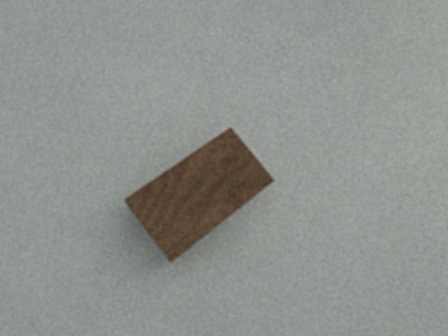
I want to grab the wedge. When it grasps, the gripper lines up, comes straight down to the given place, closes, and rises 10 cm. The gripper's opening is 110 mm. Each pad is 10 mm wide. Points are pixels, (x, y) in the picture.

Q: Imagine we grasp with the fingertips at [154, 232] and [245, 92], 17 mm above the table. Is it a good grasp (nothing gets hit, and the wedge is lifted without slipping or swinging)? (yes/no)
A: no
